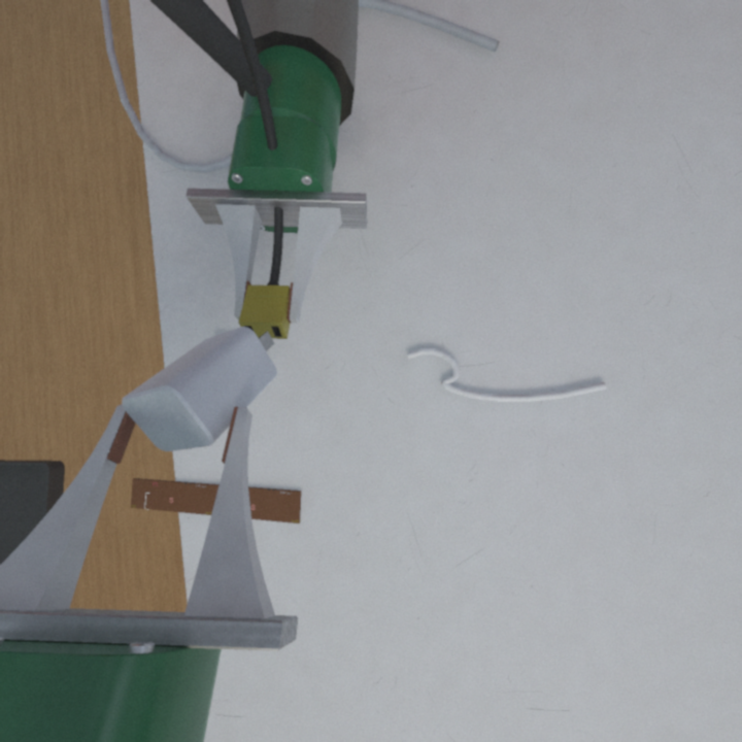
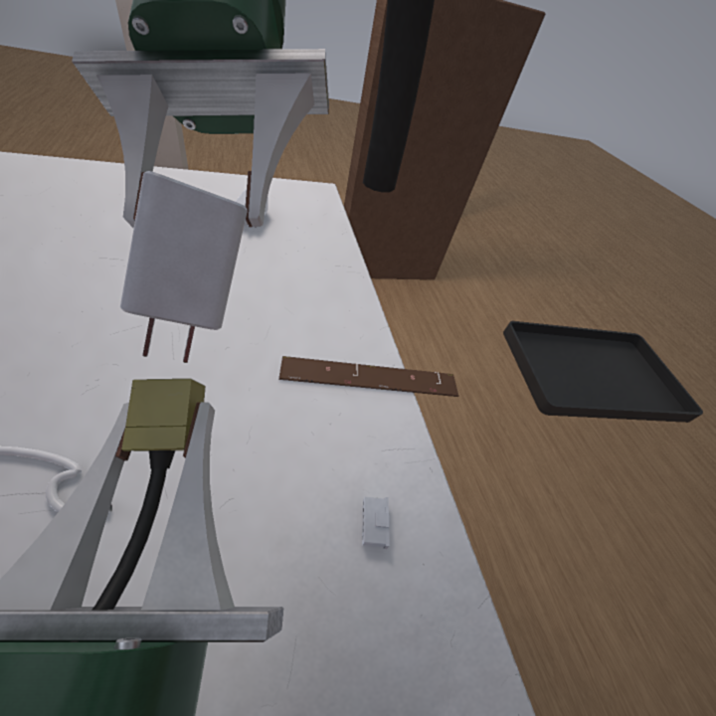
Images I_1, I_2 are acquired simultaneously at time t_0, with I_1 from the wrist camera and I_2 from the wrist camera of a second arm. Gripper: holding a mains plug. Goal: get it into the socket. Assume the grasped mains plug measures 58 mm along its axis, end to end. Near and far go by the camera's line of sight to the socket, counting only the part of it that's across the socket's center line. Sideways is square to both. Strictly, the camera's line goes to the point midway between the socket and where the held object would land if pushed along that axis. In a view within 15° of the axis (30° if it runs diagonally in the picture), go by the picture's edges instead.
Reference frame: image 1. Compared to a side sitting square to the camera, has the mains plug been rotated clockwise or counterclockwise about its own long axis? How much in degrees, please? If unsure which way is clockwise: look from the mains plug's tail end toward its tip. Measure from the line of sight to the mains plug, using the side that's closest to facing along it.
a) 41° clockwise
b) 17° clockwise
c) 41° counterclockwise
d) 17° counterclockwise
b
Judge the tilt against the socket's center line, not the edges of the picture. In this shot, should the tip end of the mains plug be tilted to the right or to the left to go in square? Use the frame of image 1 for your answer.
It should be tilted to the left.
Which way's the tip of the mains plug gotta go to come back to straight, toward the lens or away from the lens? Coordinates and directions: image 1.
Toward
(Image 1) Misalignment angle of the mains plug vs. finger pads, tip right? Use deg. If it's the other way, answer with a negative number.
16
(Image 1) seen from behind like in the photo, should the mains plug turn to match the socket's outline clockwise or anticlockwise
clockwise
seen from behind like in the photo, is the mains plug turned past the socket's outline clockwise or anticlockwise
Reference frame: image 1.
anticlockwise
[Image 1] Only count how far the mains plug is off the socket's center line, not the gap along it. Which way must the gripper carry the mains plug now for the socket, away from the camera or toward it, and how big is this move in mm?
Away from the camera, 3.9 mm.
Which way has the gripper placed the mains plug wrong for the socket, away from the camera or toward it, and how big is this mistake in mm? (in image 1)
Toward the camera, 3.9 mm.
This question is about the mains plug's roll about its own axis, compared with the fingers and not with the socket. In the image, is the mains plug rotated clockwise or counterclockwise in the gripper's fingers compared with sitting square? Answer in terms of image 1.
counterclockwise
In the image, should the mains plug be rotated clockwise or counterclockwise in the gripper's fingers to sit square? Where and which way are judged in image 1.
clockwise
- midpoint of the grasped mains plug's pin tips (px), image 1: [260, 340]
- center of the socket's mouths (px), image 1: [263, 331]
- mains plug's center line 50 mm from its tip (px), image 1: [181, 408]
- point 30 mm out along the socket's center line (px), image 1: [251, 387]
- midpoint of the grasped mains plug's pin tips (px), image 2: [165, 357]
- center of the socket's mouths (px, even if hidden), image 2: [170, 382]
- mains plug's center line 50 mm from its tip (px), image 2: [193, 217]
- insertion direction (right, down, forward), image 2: [0.02, 0.96, -0.28]
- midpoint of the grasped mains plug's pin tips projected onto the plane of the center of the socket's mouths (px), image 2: [162, 380]
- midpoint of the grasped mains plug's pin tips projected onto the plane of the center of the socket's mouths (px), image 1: [263, 326]
